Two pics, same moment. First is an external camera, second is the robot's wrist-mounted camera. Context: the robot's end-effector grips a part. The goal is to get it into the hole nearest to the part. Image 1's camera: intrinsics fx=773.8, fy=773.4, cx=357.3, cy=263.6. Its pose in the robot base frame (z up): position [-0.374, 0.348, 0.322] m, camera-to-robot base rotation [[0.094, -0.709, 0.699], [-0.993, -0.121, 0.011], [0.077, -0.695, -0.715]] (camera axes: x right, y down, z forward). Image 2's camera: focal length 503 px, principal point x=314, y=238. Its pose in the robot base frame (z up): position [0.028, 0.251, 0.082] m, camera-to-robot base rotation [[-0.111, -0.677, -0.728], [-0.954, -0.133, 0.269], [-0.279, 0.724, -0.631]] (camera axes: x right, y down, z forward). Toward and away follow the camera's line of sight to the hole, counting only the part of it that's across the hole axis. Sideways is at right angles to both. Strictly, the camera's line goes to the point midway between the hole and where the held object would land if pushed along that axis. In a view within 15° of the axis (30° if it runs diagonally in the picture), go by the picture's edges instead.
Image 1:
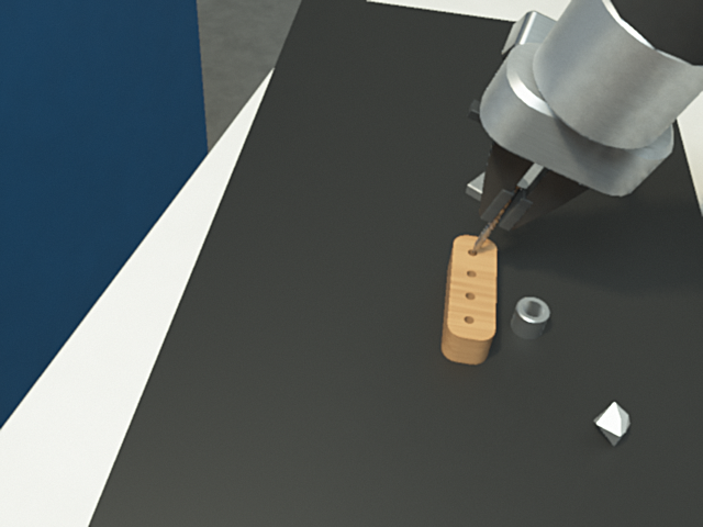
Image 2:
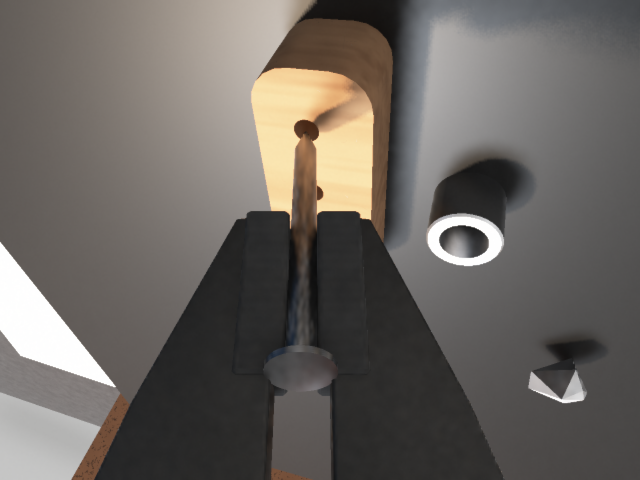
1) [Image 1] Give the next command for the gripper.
Tilt the part's tail end 15.8 degrees left and 6.0 degrees towards the camera, pivoting on its tip. Then push it straight in.
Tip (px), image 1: x=472, y=252
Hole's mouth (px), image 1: x=472, y=252
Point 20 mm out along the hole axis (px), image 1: x=478, y=228
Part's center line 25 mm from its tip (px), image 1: x=492, y=224
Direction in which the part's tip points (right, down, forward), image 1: [-0.36, 0.66, 0.65]
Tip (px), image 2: x=306, y=132
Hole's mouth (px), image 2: x=306, y=130
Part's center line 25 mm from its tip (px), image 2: x=304, y=208
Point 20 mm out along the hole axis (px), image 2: x=276, y=192
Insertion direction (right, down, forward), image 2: [0.28, -0.72, 0.63]
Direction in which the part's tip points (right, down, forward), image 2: [0.00, -0.70, 0.72]
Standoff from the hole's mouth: 0.2 mm
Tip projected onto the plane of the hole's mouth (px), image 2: x=306, y=132
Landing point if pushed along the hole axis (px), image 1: x=472, y=253
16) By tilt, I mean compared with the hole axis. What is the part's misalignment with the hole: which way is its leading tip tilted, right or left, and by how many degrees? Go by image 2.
Left, 13.2 degrees
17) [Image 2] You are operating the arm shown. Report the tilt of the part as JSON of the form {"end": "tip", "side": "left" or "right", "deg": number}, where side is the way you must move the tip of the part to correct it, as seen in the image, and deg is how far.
{"end": "tip", "side": "right", "deg": 13.2}
